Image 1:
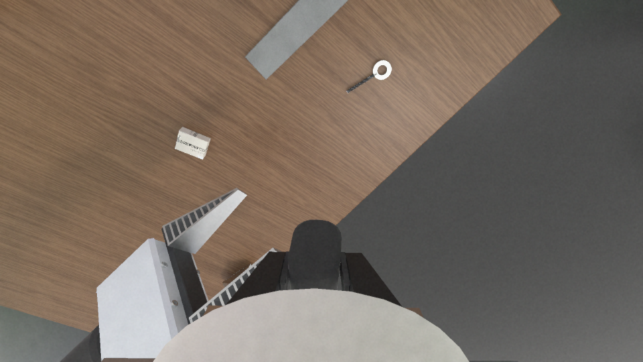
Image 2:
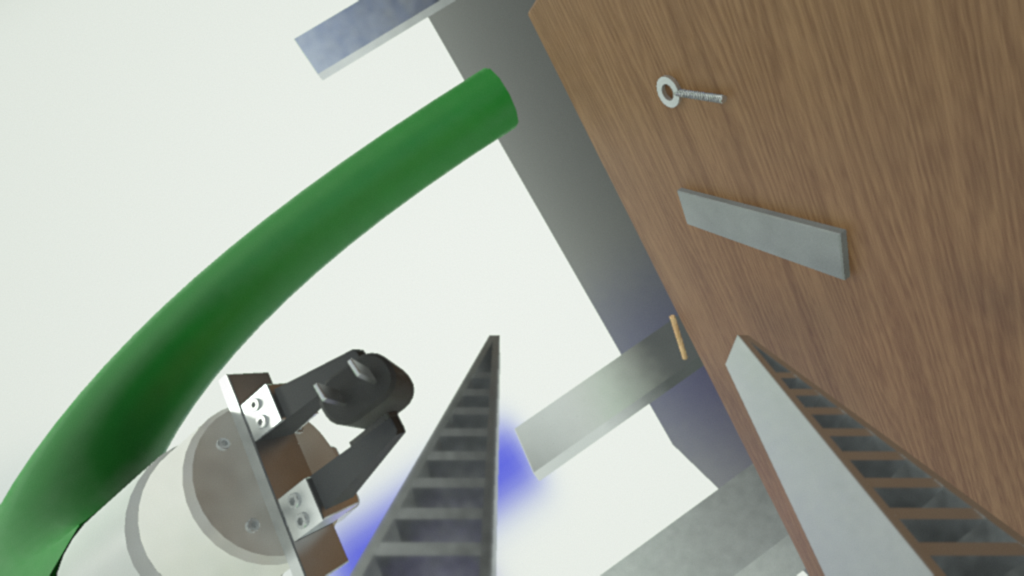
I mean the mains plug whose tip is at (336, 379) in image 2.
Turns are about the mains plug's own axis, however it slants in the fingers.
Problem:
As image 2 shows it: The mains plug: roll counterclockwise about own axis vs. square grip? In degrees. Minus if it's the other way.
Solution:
5
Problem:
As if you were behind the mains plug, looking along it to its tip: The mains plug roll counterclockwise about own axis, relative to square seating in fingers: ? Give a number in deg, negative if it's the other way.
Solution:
-5
